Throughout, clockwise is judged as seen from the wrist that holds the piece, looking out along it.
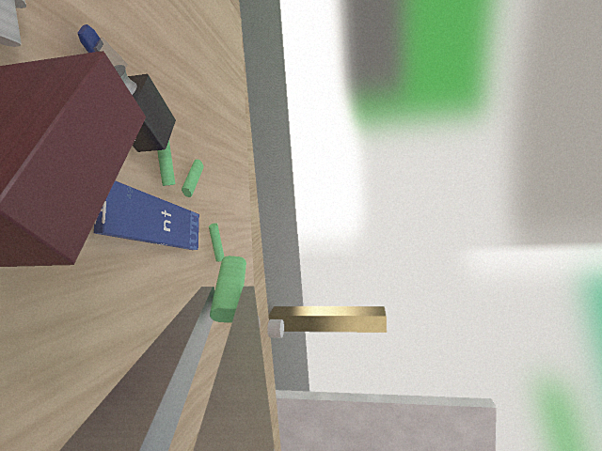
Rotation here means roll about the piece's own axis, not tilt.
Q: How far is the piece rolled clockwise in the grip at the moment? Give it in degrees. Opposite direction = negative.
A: 11
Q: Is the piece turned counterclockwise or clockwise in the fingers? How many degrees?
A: Clockwise, 11 degrees
